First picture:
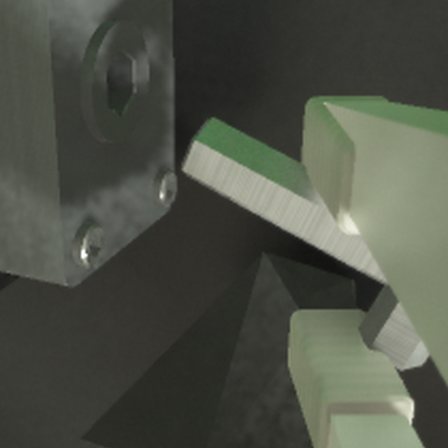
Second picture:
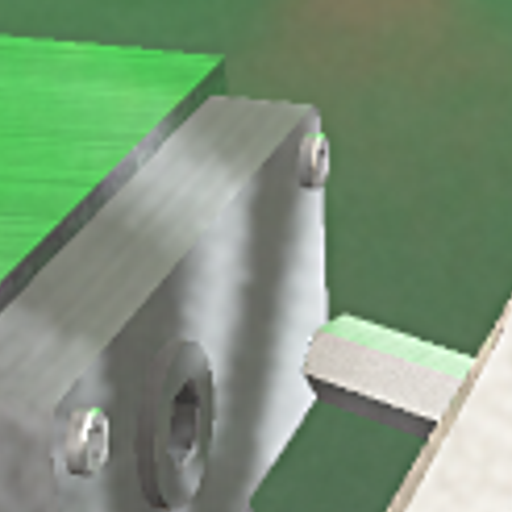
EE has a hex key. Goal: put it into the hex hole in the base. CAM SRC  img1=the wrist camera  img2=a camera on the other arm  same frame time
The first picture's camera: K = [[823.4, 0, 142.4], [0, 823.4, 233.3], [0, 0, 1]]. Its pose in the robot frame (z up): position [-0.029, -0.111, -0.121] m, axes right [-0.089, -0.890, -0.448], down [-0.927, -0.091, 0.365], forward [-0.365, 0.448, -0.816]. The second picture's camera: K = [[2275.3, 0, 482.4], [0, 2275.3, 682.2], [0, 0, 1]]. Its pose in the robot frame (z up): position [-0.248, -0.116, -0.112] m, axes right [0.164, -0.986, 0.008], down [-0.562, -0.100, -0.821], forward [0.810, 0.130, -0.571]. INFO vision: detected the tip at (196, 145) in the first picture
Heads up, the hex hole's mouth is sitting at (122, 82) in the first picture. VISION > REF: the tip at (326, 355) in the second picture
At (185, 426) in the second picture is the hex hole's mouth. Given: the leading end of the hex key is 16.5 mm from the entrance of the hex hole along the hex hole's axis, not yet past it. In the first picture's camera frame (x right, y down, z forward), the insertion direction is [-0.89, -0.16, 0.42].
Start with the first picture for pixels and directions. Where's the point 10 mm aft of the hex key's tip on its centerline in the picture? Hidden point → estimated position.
(267, 183)
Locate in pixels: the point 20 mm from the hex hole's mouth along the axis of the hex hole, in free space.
(256, 96)
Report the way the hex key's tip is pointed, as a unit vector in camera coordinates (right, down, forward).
[-0.84, -0.49, 0.23]
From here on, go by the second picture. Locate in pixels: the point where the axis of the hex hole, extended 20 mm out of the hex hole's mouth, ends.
(375, 450)
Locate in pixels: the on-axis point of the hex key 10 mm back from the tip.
(410, 385)
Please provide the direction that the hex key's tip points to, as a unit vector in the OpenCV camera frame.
[-0.81, -0.34, 0.47]
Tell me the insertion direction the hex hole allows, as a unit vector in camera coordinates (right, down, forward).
[-0.97, -0.14, 0.19]
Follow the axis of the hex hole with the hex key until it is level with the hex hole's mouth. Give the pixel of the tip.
(163, 335)
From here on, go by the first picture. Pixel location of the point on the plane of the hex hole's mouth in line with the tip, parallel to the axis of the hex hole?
(81, 130)
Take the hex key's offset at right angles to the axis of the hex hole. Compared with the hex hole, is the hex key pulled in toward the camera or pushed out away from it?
Pulled in
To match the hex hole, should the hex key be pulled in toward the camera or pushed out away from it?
Pushed out
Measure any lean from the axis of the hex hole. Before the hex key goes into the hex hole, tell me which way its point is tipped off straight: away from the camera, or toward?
Toward
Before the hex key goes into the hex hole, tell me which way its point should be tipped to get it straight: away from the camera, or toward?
Away
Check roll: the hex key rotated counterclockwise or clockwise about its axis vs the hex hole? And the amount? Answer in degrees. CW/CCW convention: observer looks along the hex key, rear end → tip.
2° clockwise
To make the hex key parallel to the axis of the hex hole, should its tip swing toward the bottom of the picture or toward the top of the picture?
Down
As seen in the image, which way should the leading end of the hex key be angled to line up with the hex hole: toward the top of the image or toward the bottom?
bottom
